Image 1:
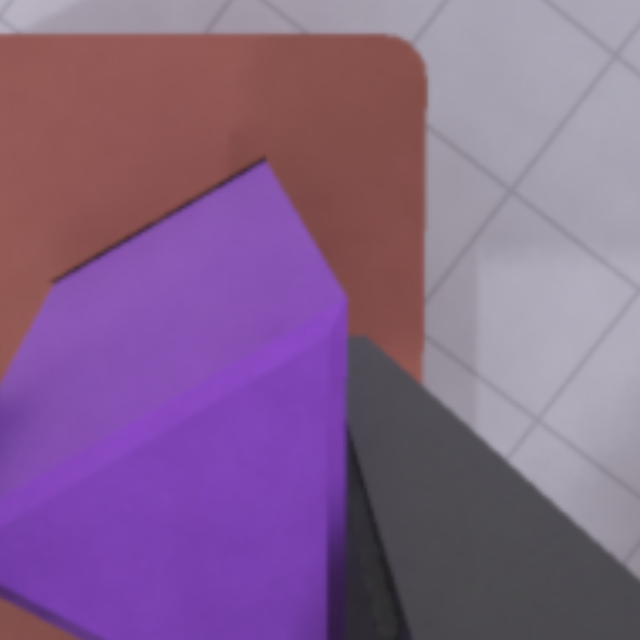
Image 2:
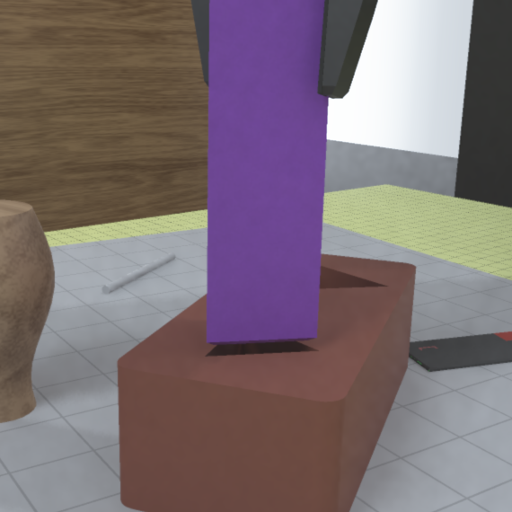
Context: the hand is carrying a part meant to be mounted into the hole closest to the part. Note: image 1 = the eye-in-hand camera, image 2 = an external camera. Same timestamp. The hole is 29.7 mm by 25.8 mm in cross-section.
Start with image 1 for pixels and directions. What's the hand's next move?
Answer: It's lined up and straight, so push it straight in.
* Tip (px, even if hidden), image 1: [195, 281]
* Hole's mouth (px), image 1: [194, 280]
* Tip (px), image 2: [255, 332]
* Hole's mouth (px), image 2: [256, 341]
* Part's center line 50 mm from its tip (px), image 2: [261, 140]
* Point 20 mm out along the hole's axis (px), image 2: [258, 268]
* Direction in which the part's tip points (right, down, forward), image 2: [-0.02, 0.96, 0.28]
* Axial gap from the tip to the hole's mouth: 2 mm
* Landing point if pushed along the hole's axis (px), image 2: [255, 341]
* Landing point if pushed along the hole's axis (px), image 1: [195, 278]

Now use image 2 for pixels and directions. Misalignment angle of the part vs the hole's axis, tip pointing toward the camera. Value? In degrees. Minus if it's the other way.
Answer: 0

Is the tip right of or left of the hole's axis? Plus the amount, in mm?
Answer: 0 mm
